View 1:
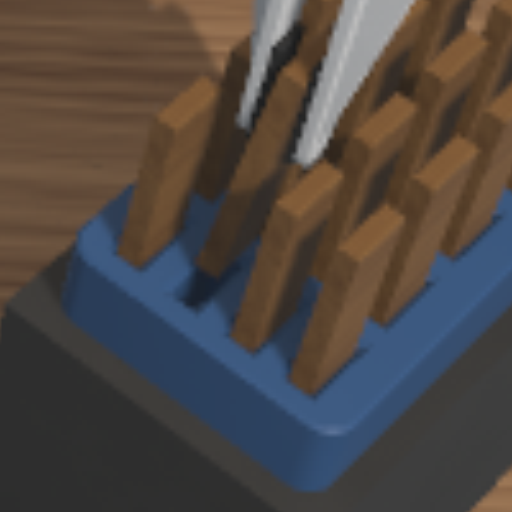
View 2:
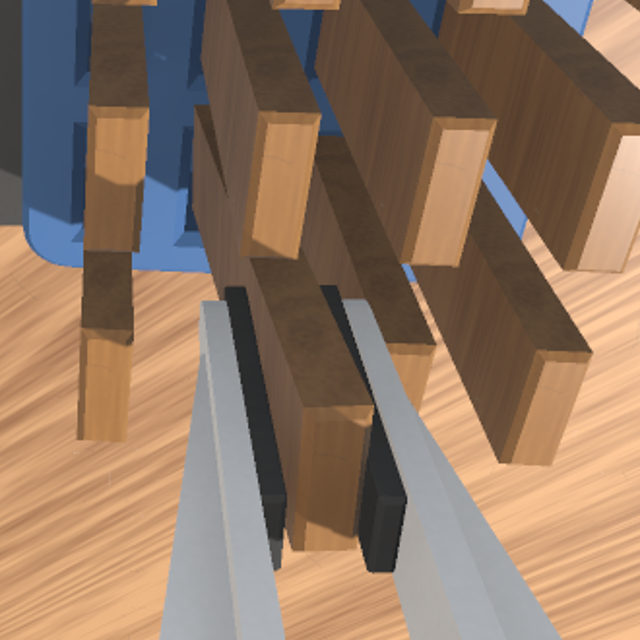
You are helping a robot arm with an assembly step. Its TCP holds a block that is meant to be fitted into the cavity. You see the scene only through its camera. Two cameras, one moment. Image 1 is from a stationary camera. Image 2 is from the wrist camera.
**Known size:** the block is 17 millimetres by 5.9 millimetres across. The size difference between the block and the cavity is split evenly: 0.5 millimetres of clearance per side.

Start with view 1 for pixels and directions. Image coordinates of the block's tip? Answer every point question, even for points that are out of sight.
[225, 252]
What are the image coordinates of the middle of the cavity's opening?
[208, 275]
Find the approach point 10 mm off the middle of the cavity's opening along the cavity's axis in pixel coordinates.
[216, 247]
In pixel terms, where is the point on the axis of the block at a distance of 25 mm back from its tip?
[256, 183]
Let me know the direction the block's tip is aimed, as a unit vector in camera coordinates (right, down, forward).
[-0.19, 0.59, 0.78]
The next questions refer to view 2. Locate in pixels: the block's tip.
[212, 154]
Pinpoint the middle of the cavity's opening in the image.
[212, 189]
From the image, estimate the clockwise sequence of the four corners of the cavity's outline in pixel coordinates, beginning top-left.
[194, 136], [242, 138], [229, 239], [184, 237]
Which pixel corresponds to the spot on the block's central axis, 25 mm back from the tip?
[243, 240]
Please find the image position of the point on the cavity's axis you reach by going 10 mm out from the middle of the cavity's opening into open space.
[218, 225]
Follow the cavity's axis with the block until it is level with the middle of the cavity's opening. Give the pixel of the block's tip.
[211, 149]
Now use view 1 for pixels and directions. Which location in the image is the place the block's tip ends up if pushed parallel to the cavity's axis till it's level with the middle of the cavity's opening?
[224, 256]
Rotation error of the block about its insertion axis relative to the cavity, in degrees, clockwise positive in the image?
-4
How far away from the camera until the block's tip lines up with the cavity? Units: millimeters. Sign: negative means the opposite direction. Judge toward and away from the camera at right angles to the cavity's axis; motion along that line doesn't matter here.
-6.6
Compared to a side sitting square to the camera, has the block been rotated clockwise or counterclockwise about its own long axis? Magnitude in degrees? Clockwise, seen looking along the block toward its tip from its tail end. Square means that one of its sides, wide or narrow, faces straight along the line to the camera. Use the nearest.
15 degrees clockwise
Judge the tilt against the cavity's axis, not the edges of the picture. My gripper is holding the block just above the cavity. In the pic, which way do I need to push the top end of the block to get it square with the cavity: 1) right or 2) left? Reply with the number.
2
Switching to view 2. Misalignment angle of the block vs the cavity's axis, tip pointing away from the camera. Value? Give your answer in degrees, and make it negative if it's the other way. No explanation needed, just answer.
2
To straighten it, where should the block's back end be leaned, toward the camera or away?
It should be leaned away from the camera.
